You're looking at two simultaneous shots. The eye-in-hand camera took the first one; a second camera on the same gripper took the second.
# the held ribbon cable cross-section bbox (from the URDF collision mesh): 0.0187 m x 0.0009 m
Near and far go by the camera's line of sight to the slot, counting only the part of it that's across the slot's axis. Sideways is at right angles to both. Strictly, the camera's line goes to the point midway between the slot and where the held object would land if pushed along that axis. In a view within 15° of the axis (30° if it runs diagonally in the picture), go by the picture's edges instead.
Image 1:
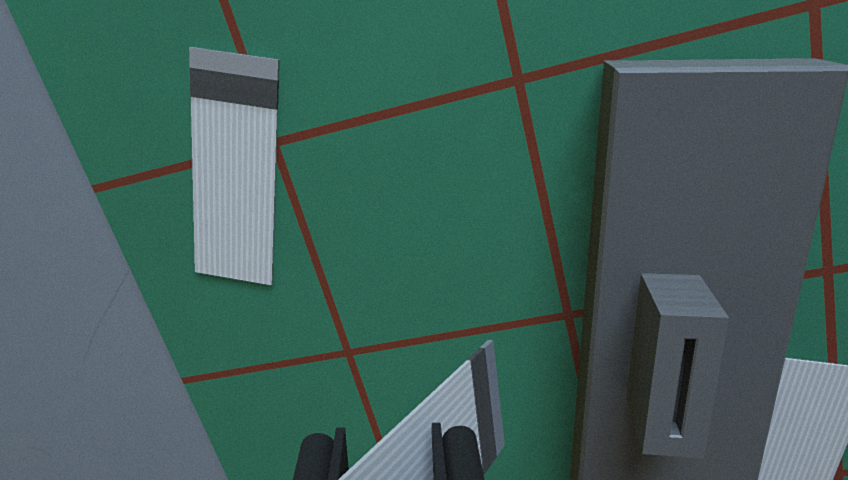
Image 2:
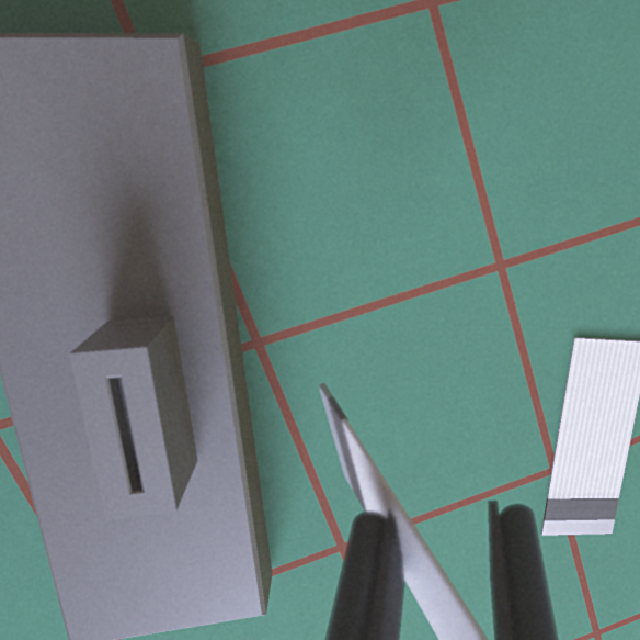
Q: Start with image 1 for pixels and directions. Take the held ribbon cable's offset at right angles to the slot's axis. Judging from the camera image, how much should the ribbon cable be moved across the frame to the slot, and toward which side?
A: 30.5 mm toward the right

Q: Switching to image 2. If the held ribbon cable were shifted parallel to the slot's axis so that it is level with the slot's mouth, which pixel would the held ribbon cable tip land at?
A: (335, 417)

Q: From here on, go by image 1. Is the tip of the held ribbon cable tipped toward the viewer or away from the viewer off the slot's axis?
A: Away

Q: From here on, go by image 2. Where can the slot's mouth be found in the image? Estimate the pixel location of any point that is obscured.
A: (125, 436)

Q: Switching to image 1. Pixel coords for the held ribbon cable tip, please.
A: (496, 393)

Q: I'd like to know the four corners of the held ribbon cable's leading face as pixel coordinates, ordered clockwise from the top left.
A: (488, 339), (493, 340), (504, 445), (499, 444)

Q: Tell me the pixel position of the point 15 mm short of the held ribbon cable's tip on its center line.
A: (462, 432)

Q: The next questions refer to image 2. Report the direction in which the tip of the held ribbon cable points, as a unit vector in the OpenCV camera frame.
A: [-0.50, -0.40, 0.77]

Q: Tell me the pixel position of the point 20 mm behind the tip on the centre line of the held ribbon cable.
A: (384, 513)

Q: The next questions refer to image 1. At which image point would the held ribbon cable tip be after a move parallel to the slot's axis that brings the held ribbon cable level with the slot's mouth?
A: (496, 376)

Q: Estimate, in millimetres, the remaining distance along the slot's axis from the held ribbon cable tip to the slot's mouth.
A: 5.0 mm

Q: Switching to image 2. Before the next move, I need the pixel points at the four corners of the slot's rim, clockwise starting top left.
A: (107, 378), (120, 377), (142, 491), (130, 492)

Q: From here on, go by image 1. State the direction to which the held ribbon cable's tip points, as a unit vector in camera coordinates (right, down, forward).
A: [0.43, -0.17, 0.88]

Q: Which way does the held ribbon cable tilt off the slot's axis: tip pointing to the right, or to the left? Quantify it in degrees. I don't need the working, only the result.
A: 15 deg right

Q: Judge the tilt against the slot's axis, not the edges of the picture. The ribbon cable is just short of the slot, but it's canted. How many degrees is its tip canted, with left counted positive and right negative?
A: -15°

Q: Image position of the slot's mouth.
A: (683, 389)

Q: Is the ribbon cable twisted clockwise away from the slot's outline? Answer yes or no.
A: No

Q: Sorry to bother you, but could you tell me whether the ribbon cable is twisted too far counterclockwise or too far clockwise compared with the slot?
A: Counterclockwise

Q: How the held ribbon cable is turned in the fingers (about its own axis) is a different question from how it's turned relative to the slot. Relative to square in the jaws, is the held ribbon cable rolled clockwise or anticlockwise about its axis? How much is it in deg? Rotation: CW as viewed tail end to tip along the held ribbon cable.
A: 5 deg anticlockwise

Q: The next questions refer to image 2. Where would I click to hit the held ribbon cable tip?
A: (334, 431)

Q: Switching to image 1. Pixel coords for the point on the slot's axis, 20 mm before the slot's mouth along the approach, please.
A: (720, 474)
